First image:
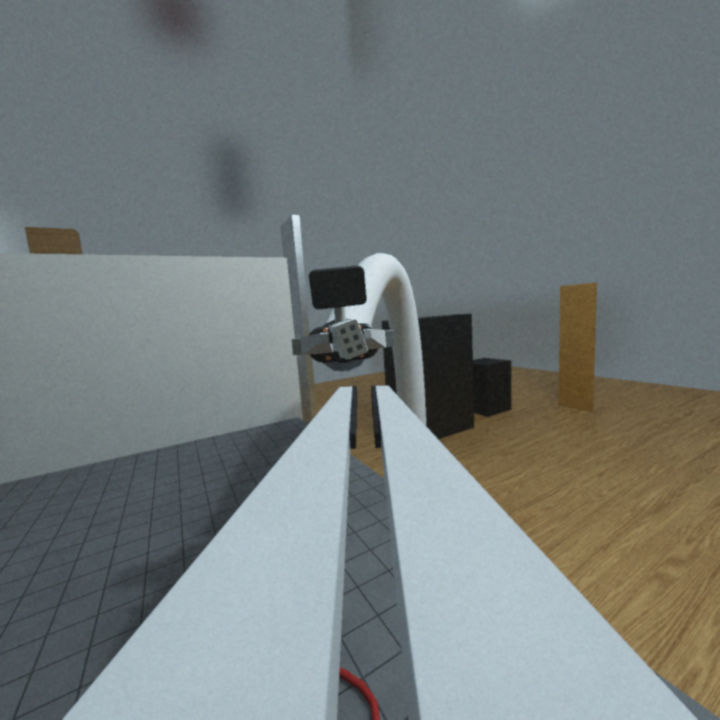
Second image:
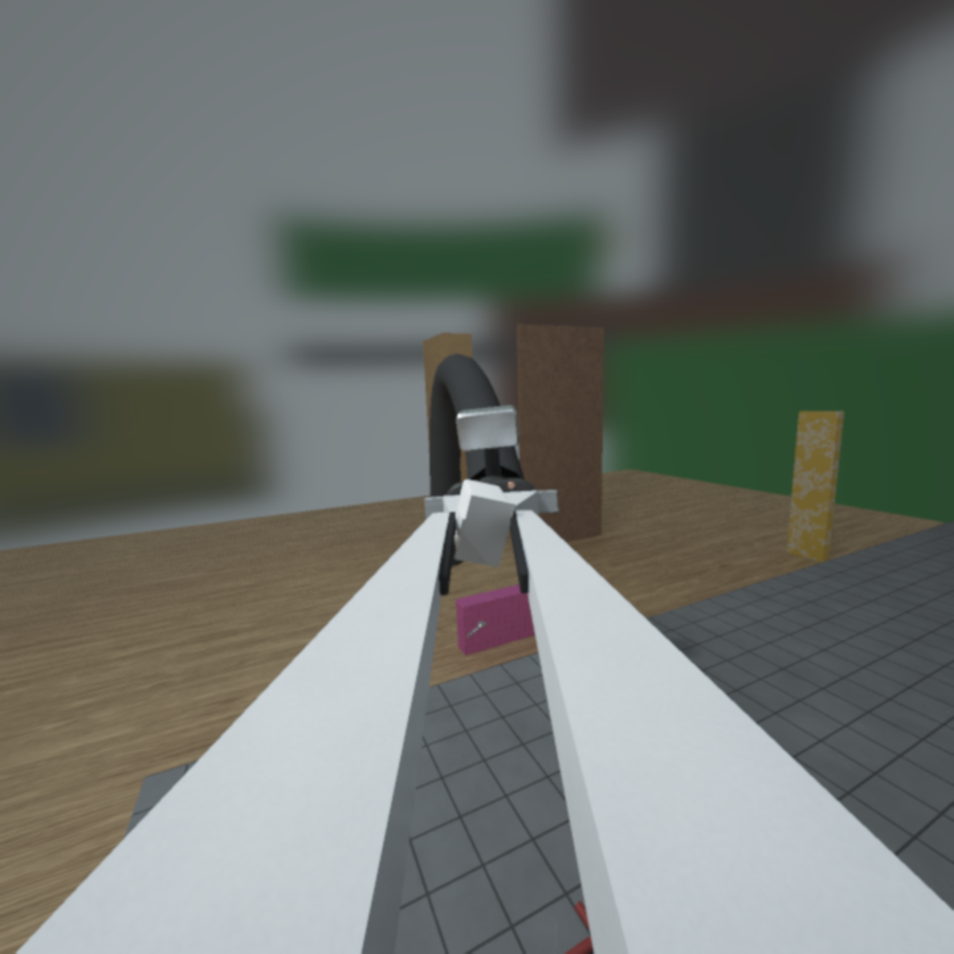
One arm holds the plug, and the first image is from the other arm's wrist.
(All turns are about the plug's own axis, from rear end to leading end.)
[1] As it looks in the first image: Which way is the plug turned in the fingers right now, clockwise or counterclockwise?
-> Counterclockwise

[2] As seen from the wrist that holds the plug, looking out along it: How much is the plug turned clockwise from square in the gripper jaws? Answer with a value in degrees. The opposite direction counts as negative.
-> 15.3

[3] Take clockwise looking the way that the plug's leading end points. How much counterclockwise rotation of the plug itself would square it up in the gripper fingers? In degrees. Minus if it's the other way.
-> 15.3

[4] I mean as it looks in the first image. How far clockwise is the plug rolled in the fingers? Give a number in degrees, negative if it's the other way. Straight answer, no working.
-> -15.3

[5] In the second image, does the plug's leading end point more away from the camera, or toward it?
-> Away
